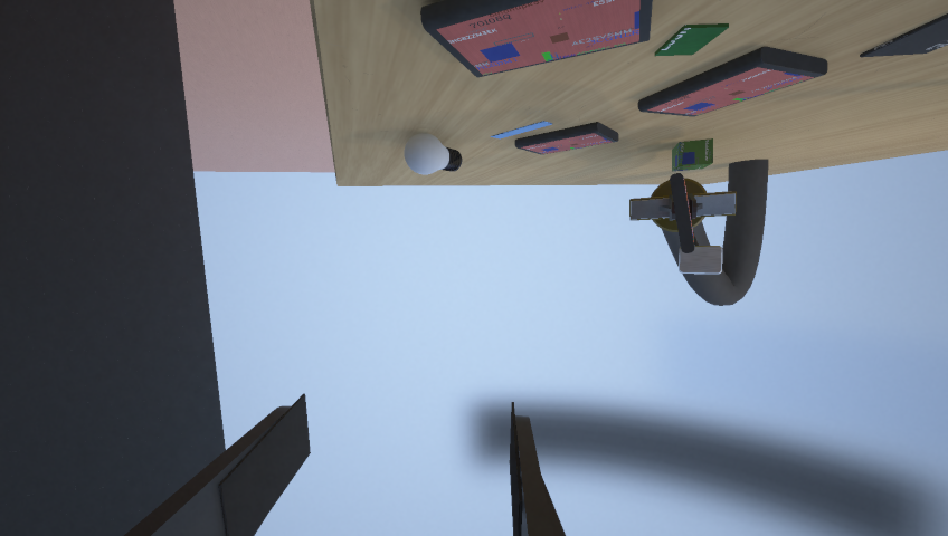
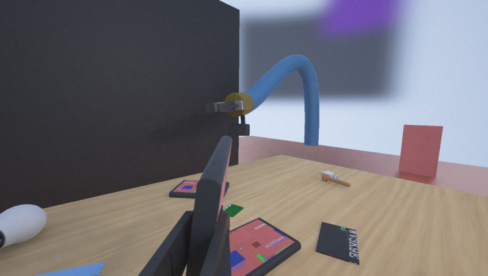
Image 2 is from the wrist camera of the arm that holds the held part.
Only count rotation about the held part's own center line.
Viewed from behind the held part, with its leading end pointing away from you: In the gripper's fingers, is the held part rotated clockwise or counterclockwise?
clockwise
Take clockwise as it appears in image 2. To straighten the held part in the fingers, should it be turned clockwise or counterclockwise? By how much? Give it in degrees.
8° counterclockwise
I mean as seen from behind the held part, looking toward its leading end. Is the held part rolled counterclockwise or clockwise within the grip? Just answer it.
clockwise
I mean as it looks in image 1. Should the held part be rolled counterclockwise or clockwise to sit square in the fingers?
clockwise
